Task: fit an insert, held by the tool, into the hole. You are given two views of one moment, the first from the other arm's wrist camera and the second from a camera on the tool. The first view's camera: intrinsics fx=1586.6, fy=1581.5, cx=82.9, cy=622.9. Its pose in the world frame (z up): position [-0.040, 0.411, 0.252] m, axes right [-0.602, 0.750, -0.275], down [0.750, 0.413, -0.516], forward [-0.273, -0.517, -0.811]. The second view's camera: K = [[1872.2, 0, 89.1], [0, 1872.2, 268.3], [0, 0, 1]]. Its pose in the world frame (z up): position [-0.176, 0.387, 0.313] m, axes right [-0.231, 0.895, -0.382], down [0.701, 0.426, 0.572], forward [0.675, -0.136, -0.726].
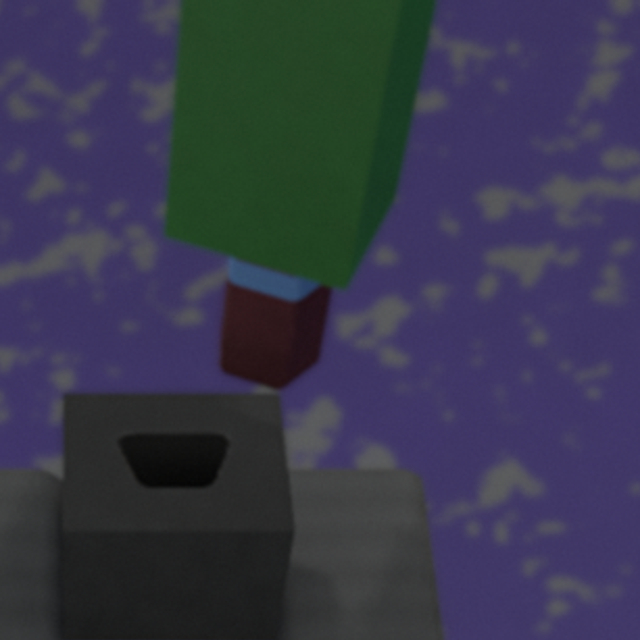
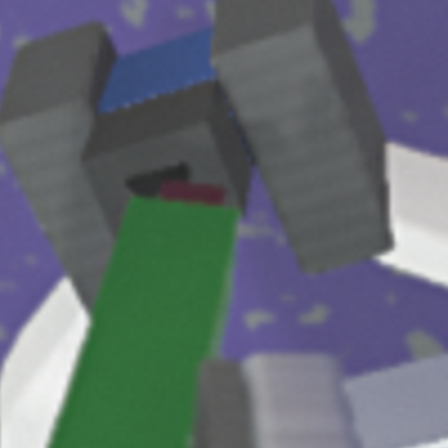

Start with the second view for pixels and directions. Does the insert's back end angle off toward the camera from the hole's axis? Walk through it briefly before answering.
If it were straight, the insert would be seen about 27° from end-on
It's seen about 24° from end-on
Its back end leans 27 - 24 = 3° toward the camera, so its tip points away from the camera
Answer: yes

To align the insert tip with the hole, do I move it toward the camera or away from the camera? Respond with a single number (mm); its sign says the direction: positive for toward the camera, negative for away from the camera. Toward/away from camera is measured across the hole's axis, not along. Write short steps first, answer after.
The second view: tip at (193, 199), hole at (162, 189)
The first view: tip at (260, 363), hole at (175, 459)
Let g be the gap along the axis, d the offset away from the second view's camera, and s the offset to the right in the second view
s ≈ 2.8 mm
In the second view it looks 0.1 mm out along the axis: 0.45 g + 0.89 d - 0.02 s = 0.1
In the first view it looks 5.1 mm out along the axis: 0.66 g - 0.66 d - 0.35 s = 5.1
Solving: g = 6.2 mm, d = -3.0 mm
Answer: -3.0

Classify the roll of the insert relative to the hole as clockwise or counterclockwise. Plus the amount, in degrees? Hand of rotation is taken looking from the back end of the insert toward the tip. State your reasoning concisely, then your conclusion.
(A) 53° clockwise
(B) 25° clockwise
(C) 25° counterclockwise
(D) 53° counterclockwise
Across its tip, its midline runs from (162, 196) to (225, 202)
Matched to the hole, that would run from (164, 208) to (223, 190)
So it's rolled about 25° clockwise
Answer: B

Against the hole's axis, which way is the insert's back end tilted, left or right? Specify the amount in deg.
1° left
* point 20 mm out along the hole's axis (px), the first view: (200, 146)
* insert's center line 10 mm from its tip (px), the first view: (284, 197)
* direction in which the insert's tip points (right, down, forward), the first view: [-0.02, 0.62, 0.79]
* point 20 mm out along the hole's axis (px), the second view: (132, 302)
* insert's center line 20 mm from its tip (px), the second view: (164, 307)
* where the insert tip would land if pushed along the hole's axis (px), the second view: (201, 167)
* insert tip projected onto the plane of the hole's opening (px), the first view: (249, 446)

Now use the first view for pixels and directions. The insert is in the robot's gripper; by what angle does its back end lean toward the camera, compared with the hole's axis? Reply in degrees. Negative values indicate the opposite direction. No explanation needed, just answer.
-3
